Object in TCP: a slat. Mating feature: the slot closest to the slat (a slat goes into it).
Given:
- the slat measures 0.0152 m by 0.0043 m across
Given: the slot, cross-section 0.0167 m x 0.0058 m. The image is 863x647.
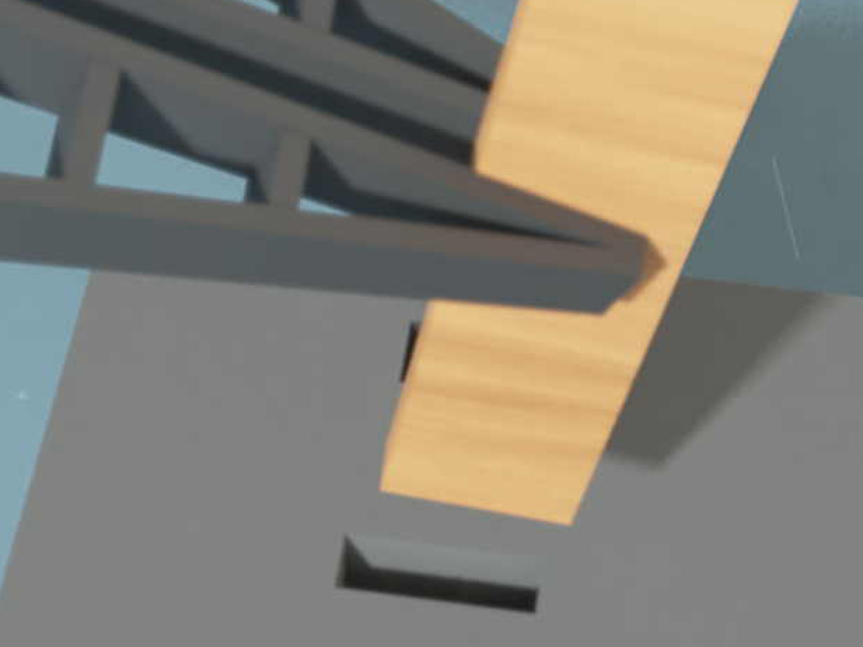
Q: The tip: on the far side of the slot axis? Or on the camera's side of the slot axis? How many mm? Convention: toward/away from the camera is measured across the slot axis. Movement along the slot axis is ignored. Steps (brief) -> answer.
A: Tip at (477, 484), slot at (439, 573)
Gap along the axis ≈ 12.2 mm
Pushed straight in, it lands at (469, 577)
Its miss has a component of 1.5 px towards the camera
Scale that way ≈ 9.59 px/mm
Offset = 1.5 / 9.59 = 0.2 mm
Answer: camera's side, 0.2 mm
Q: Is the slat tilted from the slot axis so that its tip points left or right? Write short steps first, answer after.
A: Tip at (477, 484)
50 mm back along its center line: (611, 117)
If it were straight, that would be at (518, 8)
The difference has a component of 99.9 px right
At about 15.39 px/mm, that's 99.9 / 15.39 = 6.5 mm
Its top leans asin(6.5 / 50) = 7° that way, so its tip points left
Answer: left
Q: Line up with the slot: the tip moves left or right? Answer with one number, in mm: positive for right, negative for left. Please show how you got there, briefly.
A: Tip at (477, 484), slot at (439, 573)
Gap along the axis ≈ 12.2 mm
Pushed straight in, it lands at (469, 577)
Its miss has a component of 30.8 px right
Scale that way ≈ 12.08 px/mm
Offset = 30.8 / 12.08 = 2.5 mm
Answer: -2.5
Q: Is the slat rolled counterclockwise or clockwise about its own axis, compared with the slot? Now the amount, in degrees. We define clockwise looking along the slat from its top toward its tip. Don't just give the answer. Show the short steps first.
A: Across its tip, its midline runs from (383, 467) to (571, 501)
Matched to the slot, that would run from (384, 464) to (571, 504)
So it's rolled about 2° counterclockwise
Answer: counterclockwise, 2 degrees
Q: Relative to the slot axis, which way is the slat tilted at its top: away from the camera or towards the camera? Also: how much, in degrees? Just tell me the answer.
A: towards, 10 degrees
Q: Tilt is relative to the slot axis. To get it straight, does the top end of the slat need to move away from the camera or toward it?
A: Away
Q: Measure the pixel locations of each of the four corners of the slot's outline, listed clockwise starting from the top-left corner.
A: (344, 532), (543, 558), (535, 614), (334, 587)
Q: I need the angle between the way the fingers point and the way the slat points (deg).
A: 75 degrees
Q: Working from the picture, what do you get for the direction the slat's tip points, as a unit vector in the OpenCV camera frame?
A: [-0.12, 0.48, 0.87]
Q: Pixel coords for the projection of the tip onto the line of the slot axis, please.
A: (445, 480)
